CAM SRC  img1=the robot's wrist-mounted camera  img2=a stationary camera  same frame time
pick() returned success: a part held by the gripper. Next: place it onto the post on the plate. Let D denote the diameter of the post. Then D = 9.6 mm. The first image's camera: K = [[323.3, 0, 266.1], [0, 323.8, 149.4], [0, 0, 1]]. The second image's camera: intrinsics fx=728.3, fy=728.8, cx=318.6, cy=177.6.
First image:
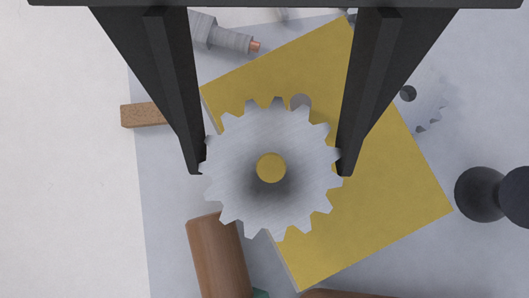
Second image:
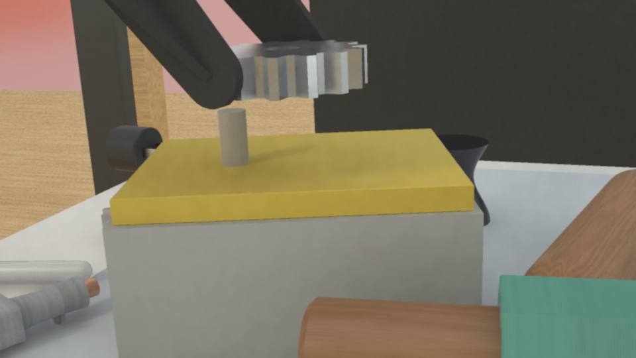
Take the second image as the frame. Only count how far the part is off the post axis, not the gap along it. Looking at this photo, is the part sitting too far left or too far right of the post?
It's sitting too far right.
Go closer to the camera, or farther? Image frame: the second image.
Farther.
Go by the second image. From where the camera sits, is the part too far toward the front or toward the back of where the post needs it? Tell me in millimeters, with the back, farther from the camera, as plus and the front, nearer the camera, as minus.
-26 mm
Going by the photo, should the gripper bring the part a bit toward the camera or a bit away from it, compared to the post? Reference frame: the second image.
A bit away from the camera, 26 mm.
